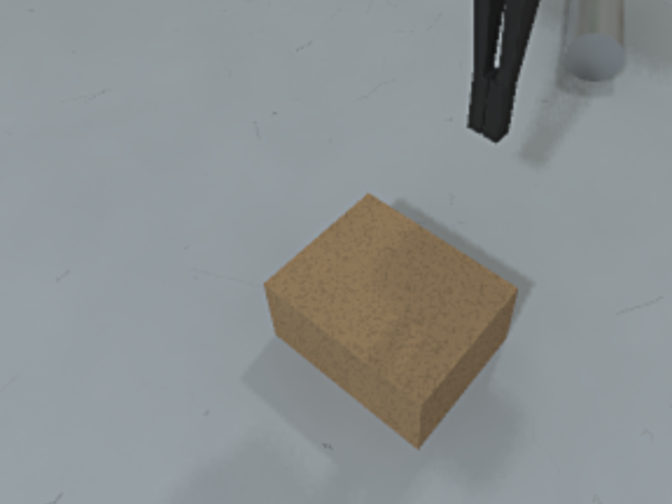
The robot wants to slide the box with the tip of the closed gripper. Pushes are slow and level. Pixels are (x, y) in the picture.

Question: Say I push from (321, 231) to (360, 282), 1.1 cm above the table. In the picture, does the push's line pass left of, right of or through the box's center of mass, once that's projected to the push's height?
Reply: Through it

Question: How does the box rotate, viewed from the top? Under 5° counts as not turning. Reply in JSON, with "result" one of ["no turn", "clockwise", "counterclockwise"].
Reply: {"result": "no turn"}
